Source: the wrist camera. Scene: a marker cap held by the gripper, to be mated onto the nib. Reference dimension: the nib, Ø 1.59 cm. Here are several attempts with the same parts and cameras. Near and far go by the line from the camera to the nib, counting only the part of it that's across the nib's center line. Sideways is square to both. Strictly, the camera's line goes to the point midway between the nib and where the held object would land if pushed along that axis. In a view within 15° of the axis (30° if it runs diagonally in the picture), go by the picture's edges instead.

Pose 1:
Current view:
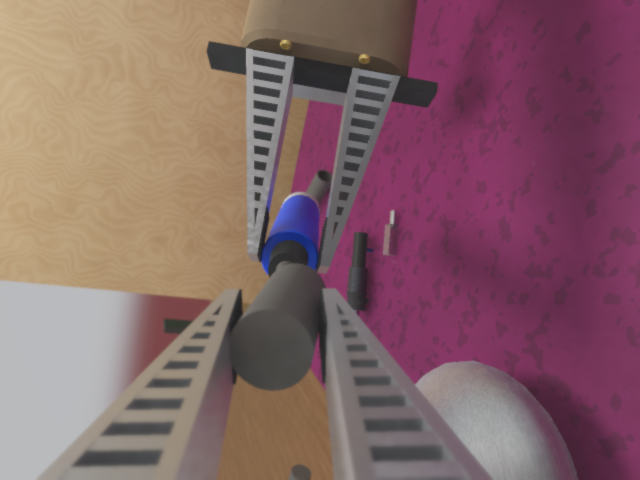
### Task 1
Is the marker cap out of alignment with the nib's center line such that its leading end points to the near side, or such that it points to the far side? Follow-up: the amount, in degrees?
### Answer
Far side, 4°
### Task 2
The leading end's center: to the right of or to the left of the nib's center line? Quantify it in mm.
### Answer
Right, 4.9 mm
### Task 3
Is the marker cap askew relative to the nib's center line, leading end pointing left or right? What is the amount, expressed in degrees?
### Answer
Right, 5°
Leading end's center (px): (296, 292)
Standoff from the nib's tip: 11.8 mm

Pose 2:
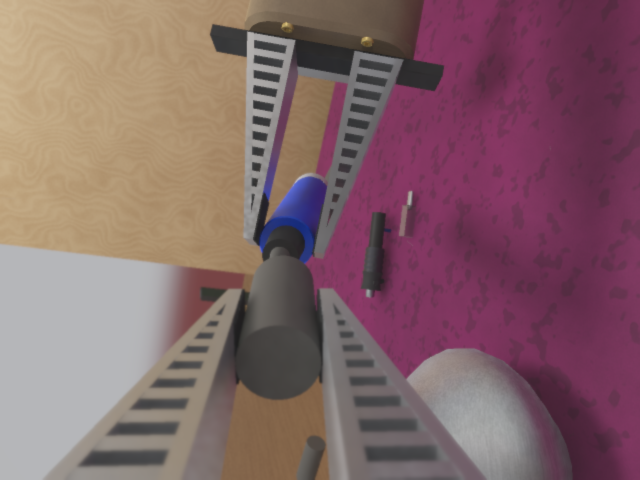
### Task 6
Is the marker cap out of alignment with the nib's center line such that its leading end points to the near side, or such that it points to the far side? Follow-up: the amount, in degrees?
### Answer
Far side, 3°
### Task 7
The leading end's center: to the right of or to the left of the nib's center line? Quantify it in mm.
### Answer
Right, 5.1 mm
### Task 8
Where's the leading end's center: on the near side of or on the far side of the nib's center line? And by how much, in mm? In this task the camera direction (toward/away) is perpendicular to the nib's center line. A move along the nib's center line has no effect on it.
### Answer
Near side, 2.6 mm
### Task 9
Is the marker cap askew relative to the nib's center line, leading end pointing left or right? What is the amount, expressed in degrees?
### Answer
Left, 7°
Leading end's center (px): (283, 283)
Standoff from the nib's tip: 16.3 mm

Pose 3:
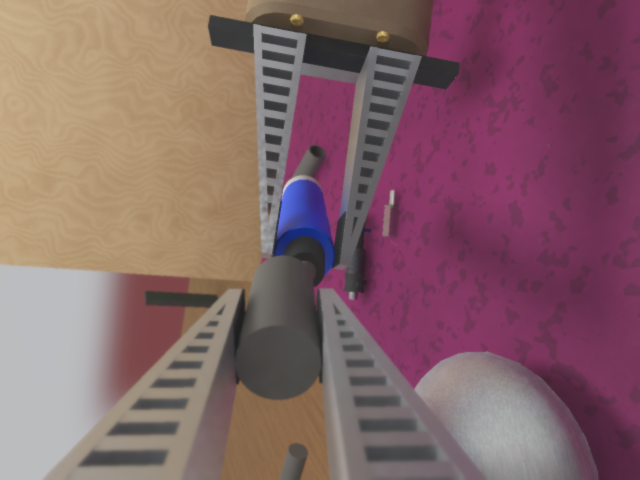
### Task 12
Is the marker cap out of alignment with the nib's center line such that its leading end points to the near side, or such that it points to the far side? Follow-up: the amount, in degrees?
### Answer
Far side, 1°
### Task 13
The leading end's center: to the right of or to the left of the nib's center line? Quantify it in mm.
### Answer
Left, 7.4 mm
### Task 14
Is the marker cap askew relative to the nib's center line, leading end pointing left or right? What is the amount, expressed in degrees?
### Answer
Left, 1°
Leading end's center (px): (283, 283)
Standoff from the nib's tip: 0.3 mm

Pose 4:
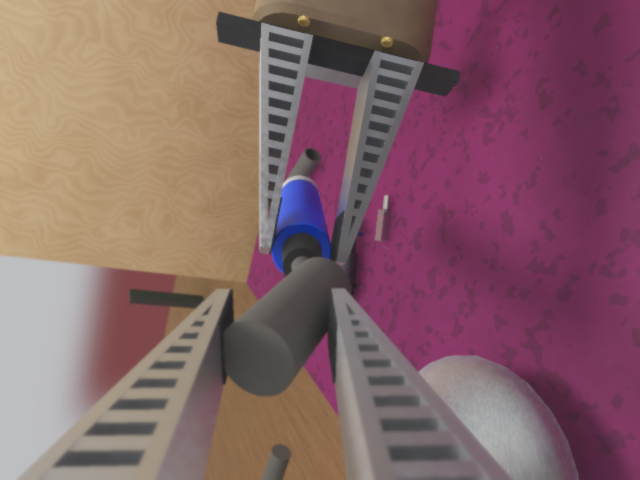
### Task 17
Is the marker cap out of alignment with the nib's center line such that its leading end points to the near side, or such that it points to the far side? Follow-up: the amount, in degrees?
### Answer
Far side, 2°
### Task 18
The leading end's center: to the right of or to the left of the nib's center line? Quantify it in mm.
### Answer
Right, 6.1 mm
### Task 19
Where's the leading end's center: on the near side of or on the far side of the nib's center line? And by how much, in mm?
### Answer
Far side, 1.2 mm
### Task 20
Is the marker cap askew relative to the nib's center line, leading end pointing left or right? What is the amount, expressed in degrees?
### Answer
Right, 23°
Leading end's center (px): (321, 285)
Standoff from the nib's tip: 5.2 mm

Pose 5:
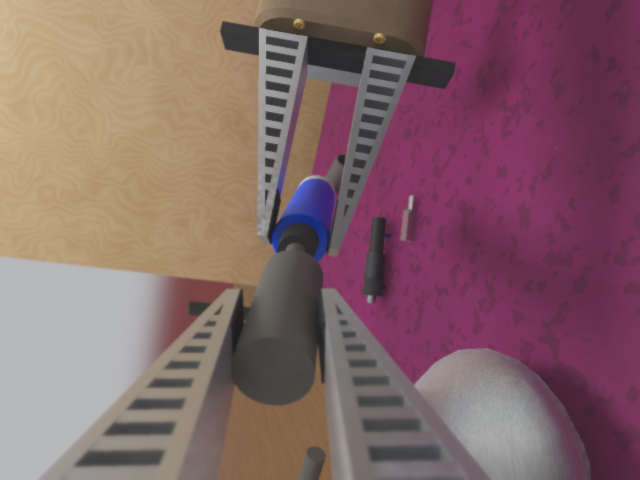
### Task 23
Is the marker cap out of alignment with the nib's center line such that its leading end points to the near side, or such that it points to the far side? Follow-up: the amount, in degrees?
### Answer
Near side, 7°
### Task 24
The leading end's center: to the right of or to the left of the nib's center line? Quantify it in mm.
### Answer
Right, 1.9 mm
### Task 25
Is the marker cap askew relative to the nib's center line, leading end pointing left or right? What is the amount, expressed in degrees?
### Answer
Left, 3°
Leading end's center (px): (293, 277)
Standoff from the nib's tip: 13.7 mm

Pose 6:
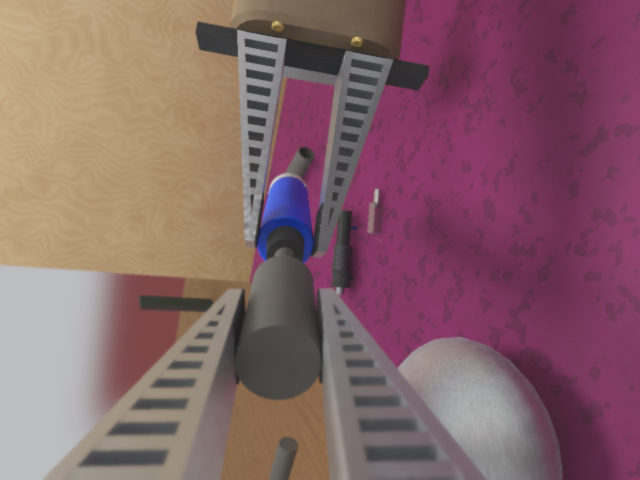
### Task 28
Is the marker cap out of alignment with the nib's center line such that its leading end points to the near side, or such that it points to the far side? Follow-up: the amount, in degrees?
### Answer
0°
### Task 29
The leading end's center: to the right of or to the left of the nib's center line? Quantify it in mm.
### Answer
0.0 mm
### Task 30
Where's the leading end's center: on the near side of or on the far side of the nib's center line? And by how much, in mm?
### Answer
0.0 mm
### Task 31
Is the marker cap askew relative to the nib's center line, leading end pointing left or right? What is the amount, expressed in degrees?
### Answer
0°
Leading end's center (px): (283, 283)
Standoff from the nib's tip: 15.1 mm

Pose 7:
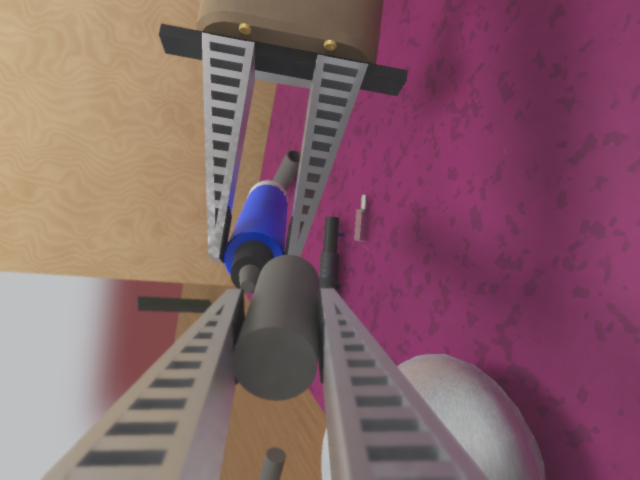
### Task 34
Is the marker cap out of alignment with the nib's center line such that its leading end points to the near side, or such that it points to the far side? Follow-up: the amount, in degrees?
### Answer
Near side, 1°
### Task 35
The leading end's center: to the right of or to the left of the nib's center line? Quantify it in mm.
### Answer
Right, 13.8 mm
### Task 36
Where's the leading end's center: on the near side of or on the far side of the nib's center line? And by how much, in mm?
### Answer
Near side, 4.8 mm
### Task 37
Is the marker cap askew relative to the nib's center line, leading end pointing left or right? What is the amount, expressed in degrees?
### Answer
Right, 3°
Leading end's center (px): (289, 283)
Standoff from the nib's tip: 3.2 mm

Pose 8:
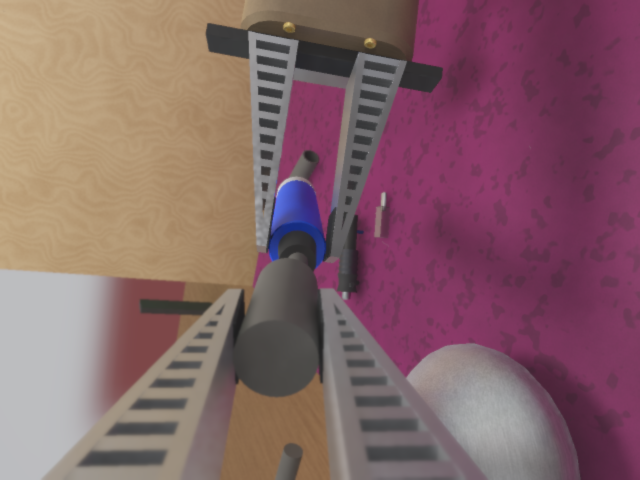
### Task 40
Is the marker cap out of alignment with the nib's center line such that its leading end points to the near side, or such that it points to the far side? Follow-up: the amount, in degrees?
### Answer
Far side, 2°
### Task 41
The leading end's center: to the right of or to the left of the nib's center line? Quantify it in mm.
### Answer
Left, 3.5 mm
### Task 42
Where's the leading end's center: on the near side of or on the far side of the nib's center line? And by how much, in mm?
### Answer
Far side, 0.7 mm
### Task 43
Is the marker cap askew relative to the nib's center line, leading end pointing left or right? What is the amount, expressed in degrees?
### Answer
Right, 2°
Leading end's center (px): (287, 286)
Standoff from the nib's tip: 10.6 mm
